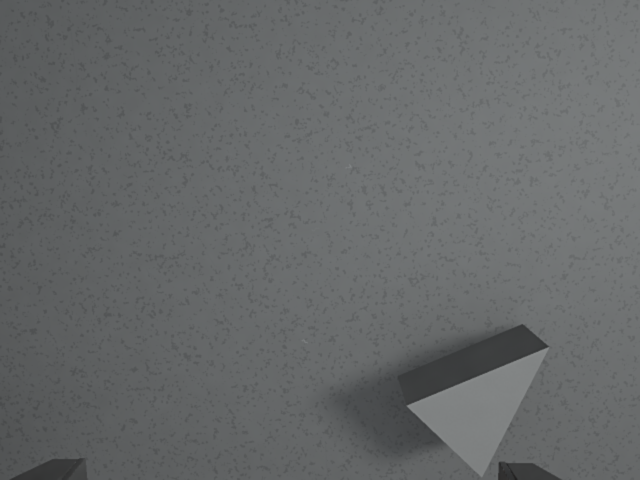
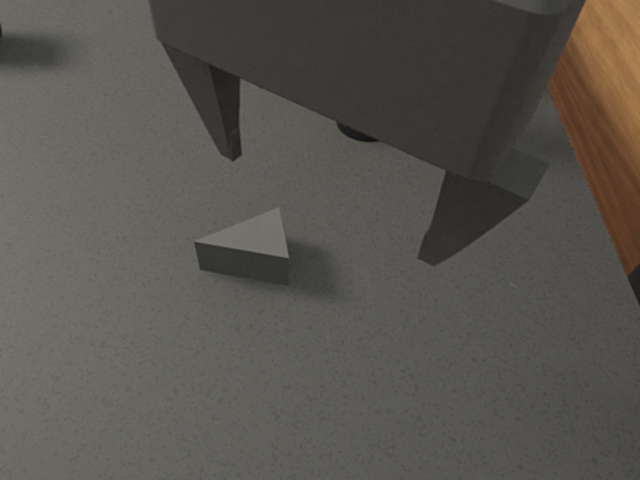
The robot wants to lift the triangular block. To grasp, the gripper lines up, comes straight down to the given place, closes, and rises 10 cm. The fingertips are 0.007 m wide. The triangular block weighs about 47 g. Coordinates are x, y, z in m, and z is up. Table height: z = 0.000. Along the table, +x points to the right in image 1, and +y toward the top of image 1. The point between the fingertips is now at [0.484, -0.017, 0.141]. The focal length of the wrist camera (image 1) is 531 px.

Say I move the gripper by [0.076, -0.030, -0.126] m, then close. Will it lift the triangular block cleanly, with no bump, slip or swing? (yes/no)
yes

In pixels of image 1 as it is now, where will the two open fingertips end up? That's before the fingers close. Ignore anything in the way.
[366, 378] and [573, 379]

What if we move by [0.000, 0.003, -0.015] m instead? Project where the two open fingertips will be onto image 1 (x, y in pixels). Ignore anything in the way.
[111, 427] and [481, 430]

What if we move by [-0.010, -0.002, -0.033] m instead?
[103, 412] and [429, 414]

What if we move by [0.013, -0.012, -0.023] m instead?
[170, 464] and [517, 467]

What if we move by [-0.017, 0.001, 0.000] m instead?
[16, 466] and [425, 470]

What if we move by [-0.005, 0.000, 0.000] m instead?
[67, 469] and [477, 473]

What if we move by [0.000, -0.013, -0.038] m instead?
[145, 439] and [458, 442]
